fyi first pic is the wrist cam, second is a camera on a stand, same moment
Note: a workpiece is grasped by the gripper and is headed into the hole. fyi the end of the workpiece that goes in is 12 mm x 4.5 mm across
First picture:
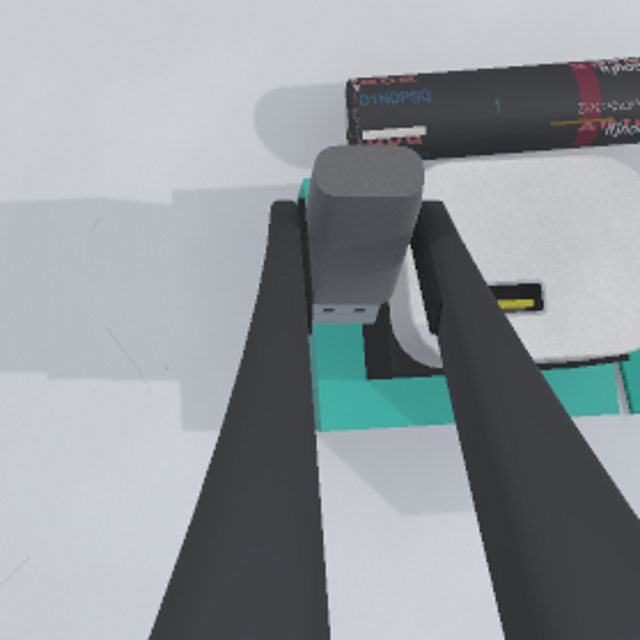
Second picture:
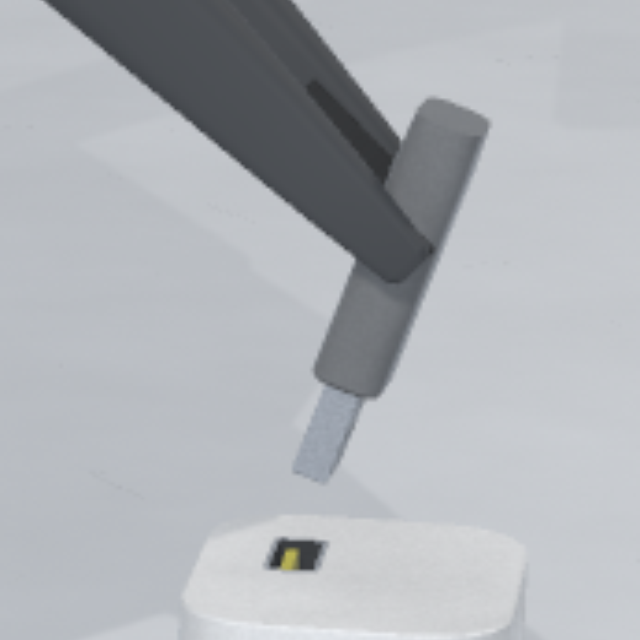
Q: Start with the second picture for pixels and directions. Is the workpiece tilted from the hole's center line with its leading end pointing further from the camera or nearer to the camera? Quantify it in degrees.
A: 1 deg further
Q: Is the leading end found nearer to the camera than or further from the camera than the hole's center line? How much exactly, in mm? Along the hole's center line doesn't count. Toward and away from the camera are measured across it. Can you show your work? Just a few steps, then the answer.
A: The second picture: leading end at (315, 467), hole at (296, 555)
The first picture: leading end at (340, 311), hole at (508, 298)
Let g be the gap along the axis, d the offset away from the second picture's camera, and s the offset to the right in the second picture
s ≈ 1.8 mm
In the second picture it looks 10.8 mm out along the axis: 0.96 g + 0.27 d = 10.8
In the first picture it looks -27.5 mm out along the axis: 0.31 g - 0.93 d + 0.22 s = -27.5
Solving: g = 2.6 mm, d = 30.9 mm
Final answer: 30.9 mm further
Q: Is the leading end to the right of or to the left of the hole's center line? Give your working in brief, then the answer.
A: Leading end at (315, 467), hole at (296, 555)
Gap along the axis ≈ 2.4 mm
Pushed straight in, it lands at (314, 486)
Its miss has a component of 15.4 px to the right
Scale that way ≈ 8.45 px/mm
Offset = 15.4 / 8.45 = 1.8 mm
Final answer: right
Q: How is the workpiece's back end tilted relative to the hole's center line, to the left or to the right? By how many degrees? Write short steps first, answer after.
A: Leading end at (315, 467)
30 mm back along its center line: (404, 243)
If it were straight, that would be at (326, 226)
The difference has a component of 78.7 px to the right
At about 8.39 px/mm, that's 78.7 / 8.39 = 9.4 mm
Its back end leans asin(9.4 / 30) = 18° that way, so its leading end points to the left
Final answer: 18 deg right
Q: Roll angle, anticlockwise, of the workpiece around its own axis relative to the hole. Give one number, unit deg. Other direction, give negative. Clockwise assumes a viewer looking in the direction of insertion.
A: -4
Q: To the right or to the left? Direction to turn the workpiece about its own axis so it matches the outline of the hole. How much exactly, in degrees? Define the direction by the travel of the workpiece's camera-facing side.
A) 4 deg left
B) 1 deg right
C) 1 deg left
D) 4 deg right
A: D
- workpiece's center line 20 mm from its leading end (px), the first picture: (351, 260)
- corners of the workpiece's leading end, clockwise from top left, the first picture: (306, 300), (373, 300), (375, 323), (307, 323)
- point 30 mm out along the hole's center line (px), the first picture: (566, 275)
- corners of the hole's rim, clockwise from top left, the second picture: (279, 539), (323, 542), (313, 571), (268, 568)
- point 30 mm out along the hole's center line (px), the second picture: (307, 305)
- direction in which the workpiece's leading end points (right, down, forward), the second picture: [-0.33, 0.89, 0.32]
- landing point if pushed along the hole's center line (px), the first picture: (339, 313)
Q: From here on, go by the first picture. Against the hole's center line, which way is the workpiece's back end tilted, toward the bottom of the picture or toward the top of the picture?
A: up
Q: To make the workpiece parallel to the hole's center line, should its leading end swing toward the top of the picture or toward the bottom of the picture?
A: up
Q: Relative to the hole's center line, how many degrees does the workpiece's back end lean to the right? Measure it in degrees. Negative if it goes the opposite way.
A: -1
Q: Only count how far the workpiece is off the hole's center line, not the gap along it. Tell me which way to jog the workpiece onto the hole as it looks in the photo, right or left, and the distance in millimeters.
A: Right, 30.8 millimeters
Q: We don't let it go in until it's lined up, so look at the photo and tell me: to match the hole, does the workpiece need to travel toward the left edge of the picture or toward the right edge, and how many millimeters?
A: Toward the right edge, 30.8 mm
